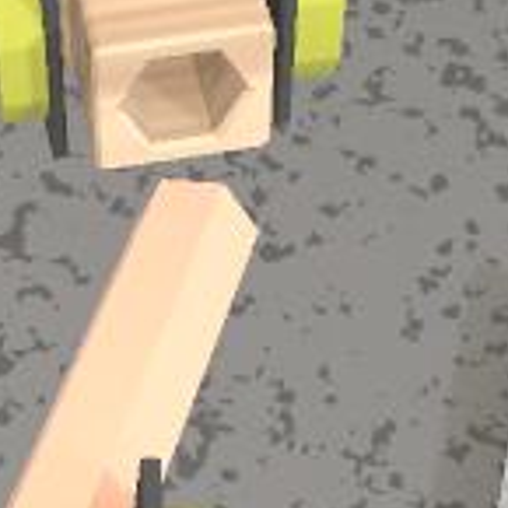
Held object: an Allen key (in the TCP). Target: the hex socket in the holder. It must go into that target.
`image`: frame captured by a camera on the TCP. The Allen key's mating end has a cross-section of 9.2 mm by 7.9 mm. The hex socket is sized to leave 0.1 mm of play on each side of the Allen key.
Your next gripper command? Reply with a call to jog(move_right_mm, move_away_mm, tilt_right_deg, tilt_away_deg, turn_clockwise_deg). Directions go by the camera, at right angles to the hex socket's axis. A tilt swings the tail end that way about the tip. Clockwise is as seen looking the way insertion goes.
jog(1.3, -4.7, 24, 14, 6)
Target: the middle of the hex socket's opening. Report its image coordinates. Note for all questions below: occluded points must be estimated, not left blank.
(184, 102)
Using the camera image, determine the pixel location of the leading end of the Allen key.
(199, 221)
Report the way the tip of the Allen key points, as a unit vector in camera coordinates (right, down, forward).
[0.31, -0.69, 0.65]
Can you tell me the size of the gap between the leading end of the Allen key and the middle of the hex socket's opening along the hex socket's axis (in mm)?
7.4
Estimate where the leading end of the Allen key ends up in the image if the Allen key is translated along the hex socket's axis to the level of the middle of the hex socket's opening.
(179, 151)
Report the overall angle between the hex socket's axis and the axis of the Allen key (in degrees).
27
